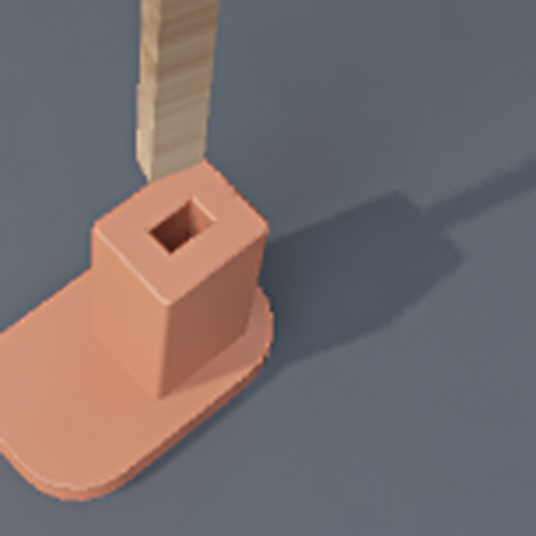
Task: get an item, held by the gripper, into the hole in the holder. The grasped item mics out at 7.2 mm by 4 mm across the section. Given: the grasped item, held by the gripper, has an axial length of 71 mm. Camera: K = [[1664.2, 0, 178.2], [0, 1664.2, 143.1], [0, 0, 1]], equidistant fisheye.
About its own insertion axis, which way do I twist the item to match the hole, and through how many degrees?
Counterclockwise, through 15.5 degrees.
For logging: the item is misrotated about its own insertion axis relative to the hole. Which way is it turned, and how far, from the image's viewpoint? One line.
clockwise 15.5 degrees
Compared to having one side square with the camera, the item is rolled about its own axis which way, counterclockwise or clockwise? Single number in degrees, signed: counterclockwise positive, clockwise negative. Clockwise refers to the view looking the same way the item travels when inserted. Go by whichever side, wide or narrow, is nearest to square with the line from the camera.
29.0
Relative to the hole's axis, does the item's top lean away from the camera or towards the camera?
away
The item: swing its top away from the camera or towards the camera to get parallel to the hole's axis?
towards
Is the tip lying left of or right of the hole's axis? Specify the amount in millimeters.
left, 2 mm
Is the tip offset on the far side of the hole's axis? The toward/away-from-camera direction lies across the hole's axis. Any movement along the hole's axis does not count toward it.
yes
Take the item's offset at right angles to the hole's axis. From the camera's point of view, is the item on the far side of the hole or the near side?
The far side
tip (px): (169, 160)
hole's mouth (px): (181, 225)
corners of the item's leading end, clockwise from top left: (136, 158), (188, 138), (202, 163), (150, 183)
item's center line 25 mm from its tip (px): (178, 38)
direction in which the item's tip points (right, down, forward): [-0.04, 0.55, 0.84]
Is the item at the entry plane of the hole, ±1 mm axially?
no
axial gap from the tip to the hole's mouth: 12 mm
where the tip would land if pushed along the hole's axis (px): (165, 208)
